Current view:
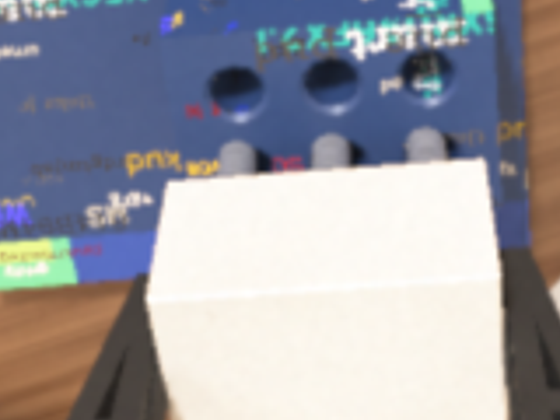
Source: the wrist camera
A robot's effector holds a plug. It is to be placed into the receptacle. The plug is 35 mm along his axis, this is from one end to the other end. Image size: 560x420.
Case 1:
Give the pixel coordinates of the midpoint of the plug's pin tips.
[335, 188]
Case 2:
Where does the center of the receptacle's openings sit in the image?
[336, 126]
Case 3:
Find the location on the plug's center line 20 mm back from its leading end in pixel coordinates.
[334, 289]
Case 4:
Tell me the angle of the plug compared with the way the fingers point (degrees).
0
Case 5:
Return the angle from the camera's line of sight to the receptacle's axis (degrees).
31
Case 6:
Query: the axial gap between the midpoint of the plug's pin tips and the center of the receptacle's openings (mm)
0.7
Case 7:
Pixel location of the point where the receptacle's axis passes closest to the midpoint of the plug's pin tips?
[336, 129]
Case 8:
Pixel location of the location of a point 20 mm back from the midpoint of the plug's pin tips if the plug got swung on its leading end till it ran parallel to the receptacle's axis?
[337, 283]
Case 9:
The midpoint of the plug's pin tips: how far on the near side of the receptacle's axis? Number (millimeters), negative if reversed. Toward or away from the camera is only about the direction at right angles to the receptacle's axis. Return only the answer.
-8.9
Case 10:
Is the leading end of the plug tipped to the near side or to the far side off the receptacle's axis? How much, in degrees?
2° to the near side
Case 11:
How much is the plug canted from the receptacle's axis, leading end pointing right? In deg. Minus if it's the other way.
+1
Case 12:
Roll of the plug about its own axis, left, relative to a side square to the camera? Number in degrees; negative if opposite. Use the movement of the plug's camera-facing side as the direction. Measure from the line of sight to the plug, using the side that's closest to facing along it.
+6
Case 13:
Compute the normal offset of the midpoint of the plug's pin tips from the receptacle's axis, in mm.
8.9
